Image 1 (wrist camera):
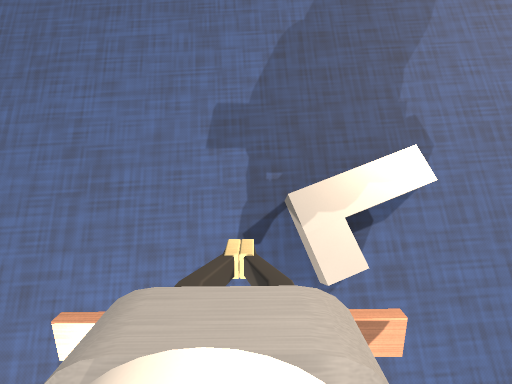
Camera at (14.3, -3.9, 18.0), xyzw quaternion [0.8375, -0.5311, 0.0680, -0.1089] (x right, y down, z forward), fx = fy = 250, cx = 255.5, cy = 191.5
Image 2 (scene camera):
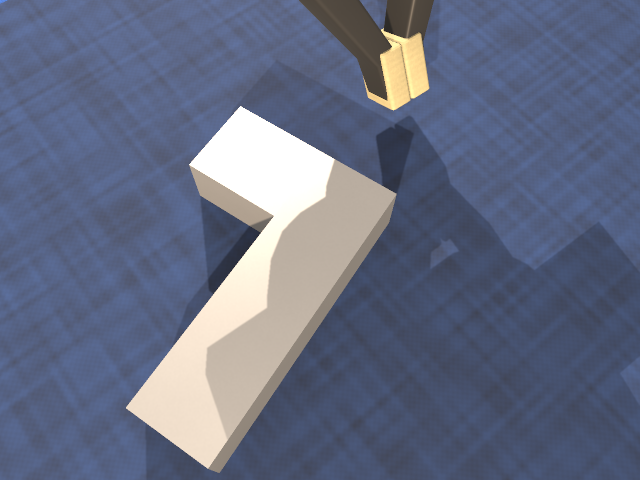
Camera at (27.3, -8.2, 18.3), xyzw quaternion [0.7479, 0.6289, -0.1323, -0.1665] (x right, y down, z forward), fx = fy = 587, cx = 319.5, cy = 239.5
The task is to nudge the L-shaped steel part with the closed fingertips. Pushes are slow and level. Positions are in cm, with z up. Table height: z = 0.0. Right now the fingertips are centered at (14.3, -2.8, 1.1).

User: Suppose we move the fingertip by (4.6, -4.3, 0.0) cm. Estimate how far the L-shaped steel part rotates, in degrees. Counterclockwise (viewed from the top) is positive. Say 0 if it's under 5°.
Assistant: 0

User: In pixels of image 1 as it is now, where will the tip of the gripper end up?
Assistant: (328, 215)

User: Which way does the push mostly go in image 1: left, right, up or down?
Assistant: right

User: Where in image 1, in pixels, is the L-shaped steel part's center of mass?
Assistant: (351, 205)

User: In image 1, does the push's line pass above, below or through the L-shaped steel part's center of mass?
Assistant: Through it
